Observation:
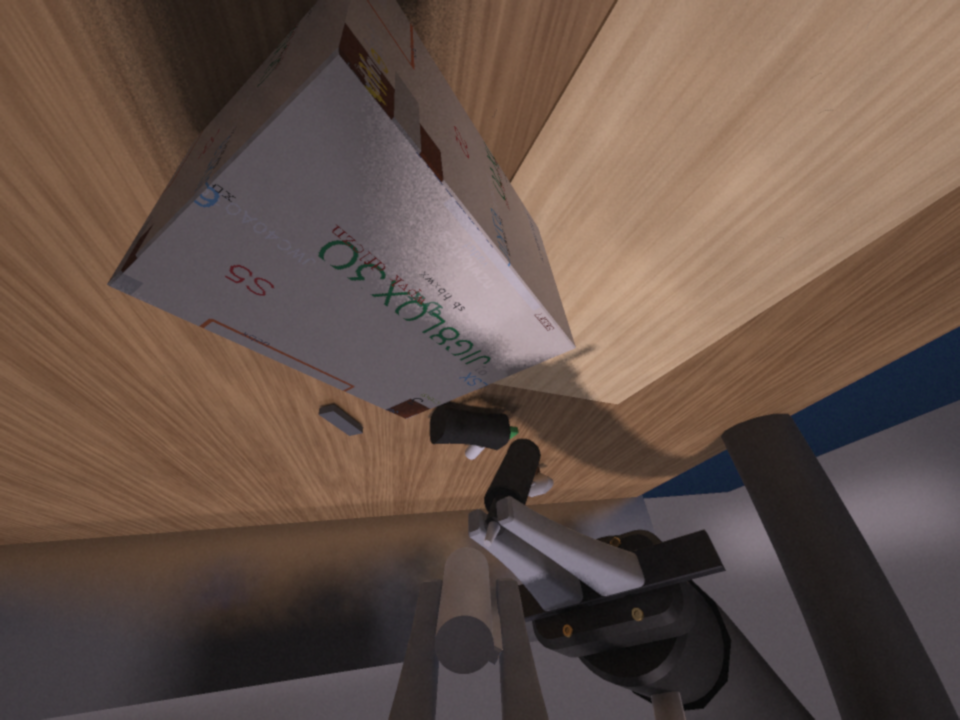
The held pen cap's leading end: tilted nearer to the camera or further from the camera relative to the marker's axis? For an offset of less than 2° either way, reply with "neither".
further
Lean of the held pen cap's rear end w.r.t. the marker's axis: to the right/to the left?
right
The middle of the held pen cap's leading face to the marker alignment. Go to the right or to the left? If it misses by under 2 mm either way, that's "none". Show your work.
Leading end at [466, 568], marker at [487, 543]
Gap along the axis ≈ 13.2 mm
Pushed straight on, it lands at [479, 539]
Its miss has a component of 8.7 px to the left
Scale that way ≈ 3.04 px/mm
Offset = 8.7 / 3.04 = 2.9 mm
So: right
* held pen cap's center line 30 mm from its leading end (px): [464, 643]
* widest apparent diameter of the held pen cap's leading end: 44 px
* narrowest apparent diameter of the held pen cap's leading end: 43 px
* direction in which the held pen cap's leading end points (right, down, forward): [-0.02, -0.01, 1.00]
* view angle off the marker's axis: 41°
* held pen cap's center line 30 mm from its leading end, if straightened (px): [424, 662]
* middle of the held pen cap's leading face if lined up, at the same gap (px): [475, 572]
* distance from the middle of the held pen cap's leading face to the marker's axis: 2.9 mm
